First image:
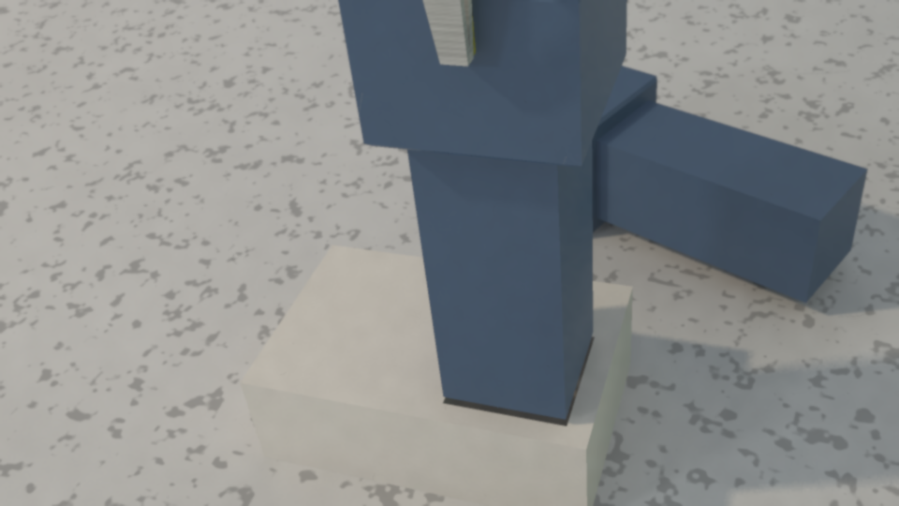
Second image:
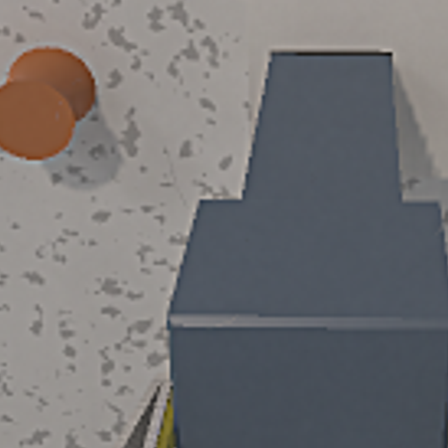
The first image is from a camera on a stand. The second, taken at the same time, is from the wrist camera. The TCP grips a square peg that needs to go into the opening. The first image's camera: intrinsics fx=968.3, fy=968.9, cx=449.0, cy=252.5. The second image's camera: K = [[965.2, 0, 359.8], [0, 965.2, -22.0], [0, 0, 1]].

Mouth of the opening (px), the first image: (520, 369)
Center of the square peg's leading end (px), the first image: (520, 363)
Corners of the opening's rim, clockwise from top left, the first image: (480, 319), (594, 337), (566, 426), (442, 403)
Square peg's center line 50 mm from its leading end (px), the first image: (507, 191)
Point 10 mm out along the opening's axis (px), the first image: (518, 339)
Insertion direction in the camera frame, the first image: [0.10, 0.78, 0.62]
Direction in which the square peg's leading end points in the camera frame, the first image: [0.10, 0.78, 0.62]
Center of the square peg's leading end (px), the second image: (330, 109)
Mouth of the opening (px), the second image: (330, 105)
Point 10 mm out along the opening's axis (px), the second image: (329, 124)
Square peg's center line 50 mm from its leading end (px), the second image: (323, 226)
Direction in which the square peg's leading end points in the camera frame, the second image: [0.00, -0.34, 0.94]
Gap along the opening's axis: 2 mm
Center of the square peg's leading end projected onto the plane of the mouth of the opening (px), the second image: (330, 105)
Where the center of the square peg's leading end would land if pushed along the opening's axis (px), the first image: (520, 369)

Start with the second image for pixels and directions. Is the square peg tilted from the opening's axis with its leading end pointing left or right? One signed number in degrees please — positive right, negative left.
0
